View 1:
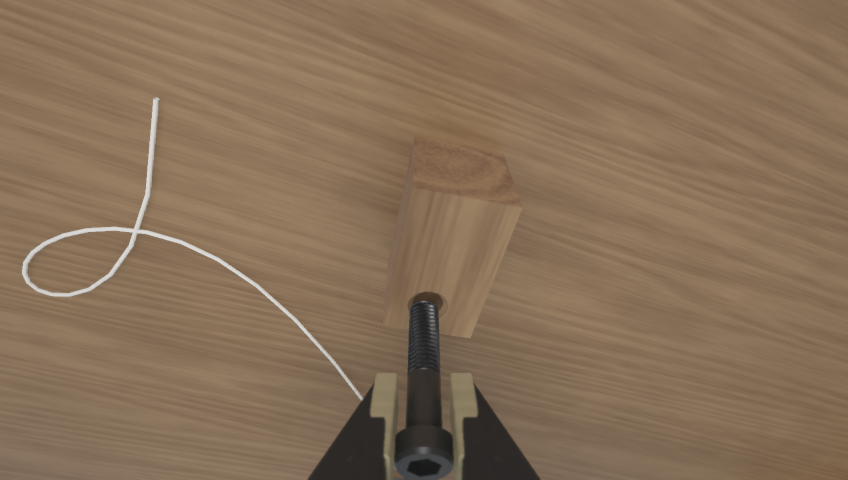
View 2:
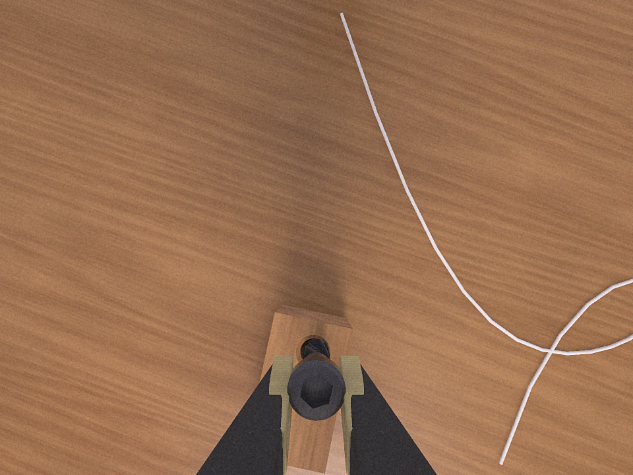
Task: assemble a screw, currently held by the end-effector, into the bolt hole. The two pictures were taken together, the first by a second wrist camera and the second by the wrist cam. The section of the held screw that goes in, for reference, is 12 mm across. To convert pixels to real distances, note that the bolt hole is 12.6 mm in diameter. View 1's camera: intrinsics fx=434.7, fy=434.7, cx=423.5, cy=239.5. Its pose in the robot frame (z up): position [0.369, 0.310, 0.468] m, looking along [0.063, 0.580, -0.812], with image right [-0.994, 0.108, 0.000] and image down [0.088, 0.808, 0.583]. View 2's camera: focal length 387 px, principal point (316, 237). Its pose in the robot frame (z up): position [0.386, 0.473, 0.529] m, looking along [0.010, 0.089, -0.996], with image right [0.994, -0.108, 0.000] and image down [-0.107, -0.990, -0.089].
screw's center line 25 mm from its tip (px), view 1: (424, 359)
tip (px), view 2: (316, 351)
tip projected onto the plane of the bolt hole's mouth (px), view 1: (424, 308)
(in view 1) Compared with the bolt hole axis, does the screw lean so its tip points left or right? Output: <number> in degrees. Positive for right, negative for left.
0
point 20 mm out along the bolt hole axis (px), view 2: (312, 362)
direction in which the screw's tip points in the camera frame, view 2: [0.00, 0.09, 1.00]
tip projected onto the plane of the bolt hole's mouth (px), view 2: (316, 350)
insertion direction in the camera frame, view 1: [0.00, -0.58, 0.81]
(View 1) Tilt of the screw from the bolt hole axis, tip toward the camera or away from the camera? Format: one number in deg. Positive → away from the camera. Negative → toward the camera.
0
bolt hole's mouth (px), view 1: (427, 306)
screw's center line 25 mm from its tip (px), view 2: (316, 363)
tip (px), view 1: (424, 310)
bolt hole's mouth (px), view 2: (313, 352)
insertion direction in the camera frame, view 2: [0.00, 0.09, 1.00]
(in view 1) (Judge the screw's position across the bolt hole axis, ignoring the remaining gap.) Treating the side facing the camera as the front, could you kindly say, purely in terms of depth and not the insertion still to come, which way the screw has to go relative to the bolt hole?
Toward the front
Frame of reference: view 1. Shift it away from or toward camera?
Toward
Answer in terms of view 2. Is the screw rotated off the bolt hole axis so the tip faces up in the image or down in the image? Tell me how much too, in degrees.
0°
